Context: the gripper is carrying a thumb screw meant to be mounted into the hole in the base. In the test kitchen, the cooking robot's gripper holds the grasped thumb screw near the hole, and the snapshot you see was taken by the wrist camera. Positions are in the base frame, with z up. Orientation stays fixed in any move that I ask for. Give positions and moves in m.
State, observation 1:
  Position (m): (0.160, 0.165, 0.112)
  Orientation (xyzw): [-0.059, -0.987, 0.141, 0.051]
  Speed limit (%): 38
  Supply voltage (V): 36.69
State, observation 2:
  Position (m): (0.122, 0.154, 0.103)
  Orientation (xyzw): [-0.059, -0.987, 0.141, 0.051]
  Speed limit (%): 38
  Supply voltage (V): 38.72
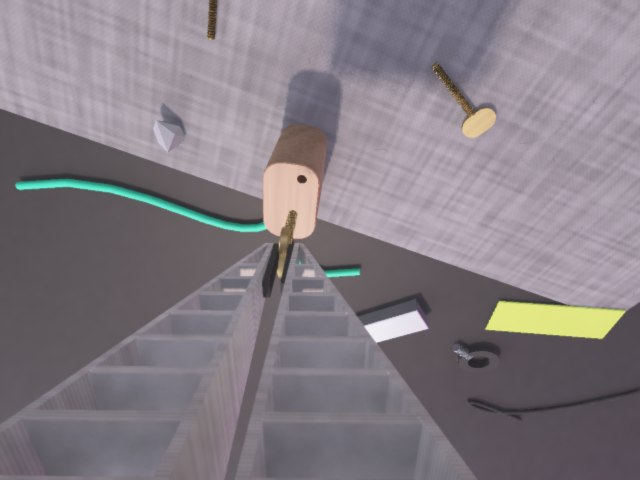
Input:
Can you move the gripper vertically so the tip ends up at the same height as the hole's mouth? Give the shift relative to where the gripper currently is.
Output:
(0.000, 0.000, -0.024)
